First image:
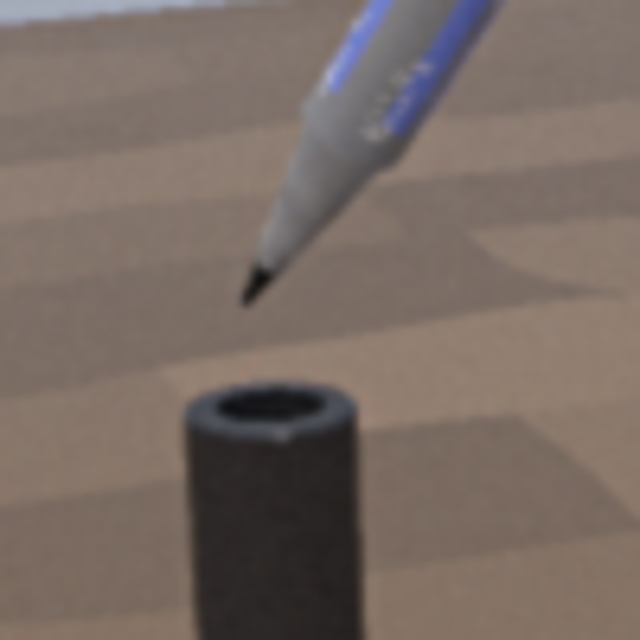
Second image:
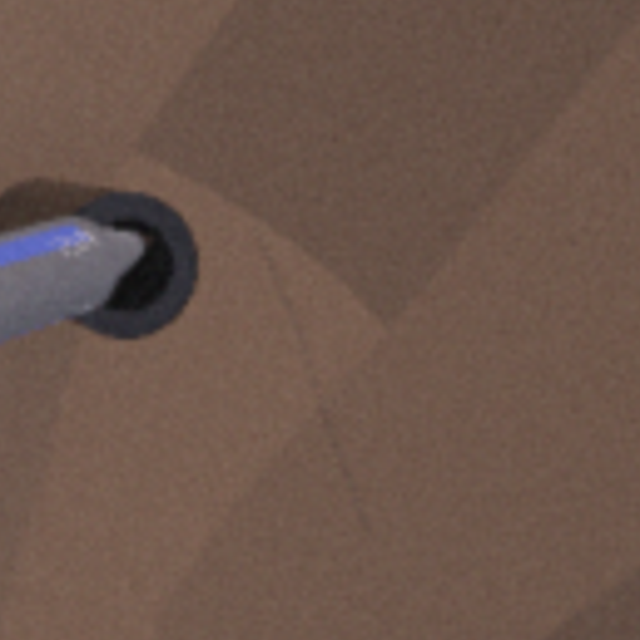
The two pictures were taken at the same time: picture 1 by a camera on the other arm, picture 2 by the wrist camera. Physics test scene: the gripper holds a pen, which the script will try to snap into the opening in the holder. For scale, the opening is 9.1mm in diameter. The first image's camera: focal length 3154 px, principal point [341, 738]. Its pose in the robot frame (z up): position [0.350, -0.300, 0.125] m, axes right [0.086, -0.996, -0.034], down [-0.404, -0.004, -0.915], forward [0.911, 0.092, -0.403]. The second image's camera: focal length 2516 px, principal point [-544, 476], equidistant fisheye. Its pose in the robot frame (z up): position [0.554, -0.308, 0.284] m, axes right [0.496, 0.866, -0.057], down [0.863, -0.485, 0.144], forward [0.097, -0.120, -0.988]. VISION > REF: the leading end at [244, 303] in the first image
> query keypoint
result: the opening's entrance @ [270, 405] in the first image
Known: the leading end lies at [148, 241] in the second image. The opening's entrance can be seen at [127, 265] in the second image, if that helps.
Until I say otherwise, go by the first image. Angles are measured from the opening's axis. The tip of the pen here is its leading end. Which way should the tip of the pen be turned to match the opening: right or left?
Right

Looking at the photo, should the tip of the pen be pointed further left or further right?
It should be pointed further right.

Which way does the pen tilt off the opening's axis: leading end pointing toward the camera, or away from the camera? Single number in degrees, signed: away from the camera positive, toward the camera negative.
+18.3

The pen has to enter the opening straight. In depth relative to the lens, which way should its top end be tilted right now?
Away from the lens

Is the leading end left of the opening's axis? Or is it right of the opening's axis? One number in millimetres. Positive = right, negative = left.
-2

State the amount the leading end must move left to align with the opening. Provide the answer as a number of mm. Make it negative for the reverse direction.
-2

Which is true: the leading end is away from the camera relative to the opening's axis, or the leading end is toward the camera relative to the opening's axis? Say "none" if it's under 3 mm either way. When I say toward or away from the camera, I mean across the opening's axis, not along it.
none
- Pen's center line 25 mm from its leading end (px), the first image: [402, 53]
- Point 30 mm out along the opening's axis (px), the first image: [253, 31]
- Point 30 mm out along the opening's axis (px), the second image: [201, 287]
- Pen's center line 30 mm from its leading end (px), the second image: [9, 284]
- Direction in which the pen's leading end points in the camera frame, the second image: [0.61, -0.20, 0.76]
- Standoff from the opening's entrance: 9 mm
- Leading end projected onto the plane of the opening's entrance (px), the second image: [128, 236]
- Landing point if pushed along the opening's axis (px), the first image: [249, 415]

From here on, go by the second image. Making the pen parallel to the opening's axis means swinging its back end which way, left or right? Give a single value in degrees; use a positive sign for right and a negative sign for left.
+34.5
